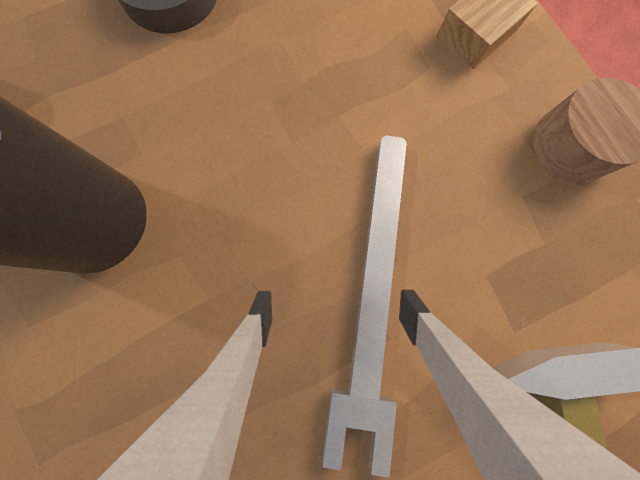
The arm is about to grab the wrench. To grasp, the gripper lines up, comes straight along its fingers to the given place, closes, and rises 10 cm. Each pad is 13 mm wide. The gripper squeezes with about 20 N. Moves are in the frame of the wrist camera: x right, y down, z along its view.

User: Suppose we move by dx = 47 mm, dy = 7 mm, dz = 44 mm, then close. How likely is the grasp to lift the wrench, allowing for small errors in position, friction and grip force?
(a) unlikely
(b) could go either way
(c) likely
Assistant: b

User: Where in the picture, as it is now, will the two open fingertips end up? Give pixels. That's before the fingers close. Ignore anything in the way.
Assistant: (361, 302) and (459, 301)

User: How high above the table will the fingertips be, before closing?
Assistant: 9 mm

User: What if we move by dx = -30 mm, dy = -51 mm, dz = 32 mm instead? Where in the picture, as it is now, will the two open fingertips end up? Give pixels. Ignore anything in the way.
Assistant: (226, 203) and (331, 202)

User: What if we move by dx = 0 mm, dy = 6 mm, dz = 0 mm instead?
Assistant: (271, 319) and (399, 318)

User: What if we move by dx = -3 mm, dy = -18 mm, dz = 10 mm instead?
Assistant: (269, 265) and (389, 265)

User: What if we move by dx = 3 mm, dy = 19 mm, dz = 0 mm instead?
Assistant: (277, 347) and (405, 345)

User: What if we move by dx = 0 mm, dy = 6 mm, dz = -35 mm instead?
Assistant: (256, 342) and (424, 340)

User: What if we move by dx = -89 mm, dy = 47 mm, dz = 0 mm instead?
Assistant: (77, 408) and (206, 406)

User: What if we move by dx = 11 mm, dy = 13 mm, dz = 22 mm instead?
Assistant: (298, 321) and (409, 320)

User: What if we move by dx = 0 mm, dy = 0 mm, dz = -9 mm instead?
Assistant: (268, 310) and (404, 308)
